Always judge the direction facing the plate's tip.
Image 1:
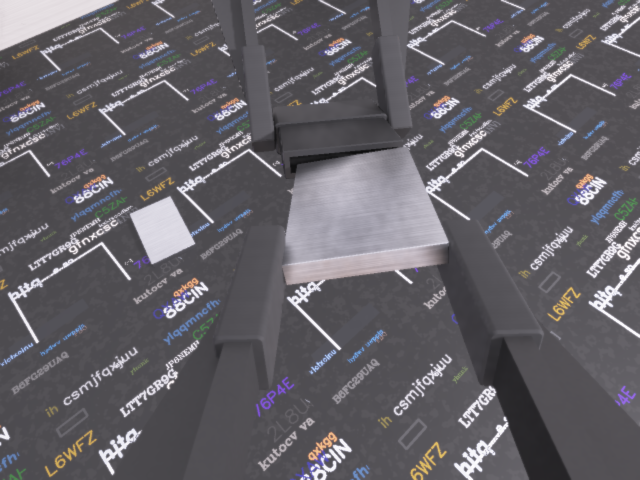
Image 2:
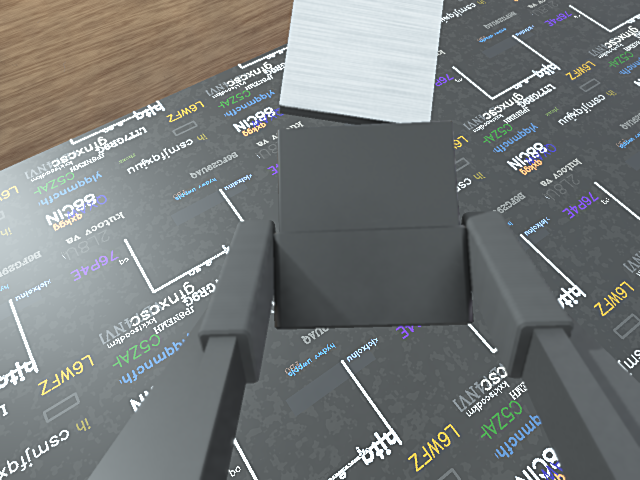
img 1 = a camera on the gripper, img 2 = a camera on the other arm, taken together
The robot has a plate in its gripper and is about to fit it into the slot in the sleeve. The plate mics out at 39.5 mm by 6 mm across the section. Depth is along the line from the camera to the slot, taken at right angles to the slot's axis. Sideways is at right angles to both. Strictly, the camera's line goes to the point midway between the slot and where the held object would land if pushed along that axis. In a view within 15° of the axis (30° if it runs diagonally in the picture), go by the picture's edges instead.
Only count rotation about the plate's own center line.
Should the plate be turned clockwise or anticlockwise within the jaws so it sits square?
Anticlockwise

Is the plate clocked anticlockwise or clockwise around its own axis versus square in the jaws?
Clockwise
